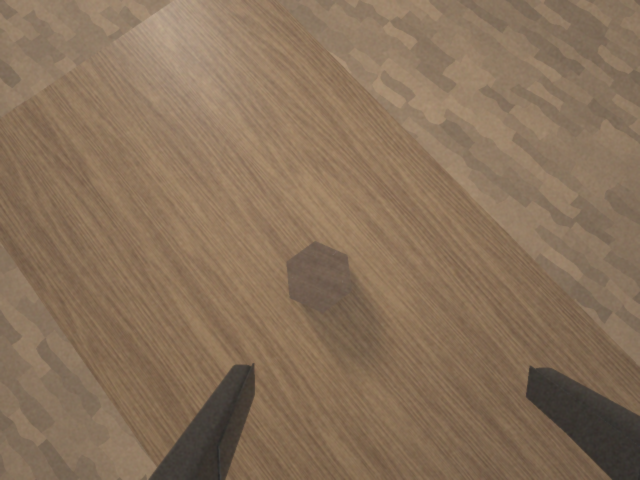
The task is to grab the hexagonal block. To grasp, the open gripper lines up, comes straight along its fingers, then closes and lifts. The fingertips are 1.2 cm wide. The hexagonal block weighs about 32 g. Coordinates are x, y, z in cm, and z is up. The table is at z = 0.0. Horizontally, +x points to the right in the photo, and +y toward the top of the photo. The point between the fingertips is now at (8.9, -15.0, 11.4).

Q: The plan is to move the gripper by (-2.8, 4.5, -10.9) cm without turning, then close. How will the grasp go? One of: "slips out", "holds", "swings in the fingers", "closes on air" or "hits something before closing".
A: holds

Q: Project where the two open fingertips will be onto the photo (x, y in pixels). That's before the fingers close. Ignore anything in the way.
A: (257, 263) and (373, 264)

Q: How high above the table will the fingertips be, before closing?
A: 0.5 cm

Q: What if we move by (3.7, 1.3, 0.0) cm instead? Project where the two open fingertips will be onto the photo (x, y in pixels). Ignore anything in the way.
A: (360, 338) and (626, 341)

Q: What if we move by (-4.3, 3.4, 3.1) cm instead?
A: (46, 281) and (441, 286)
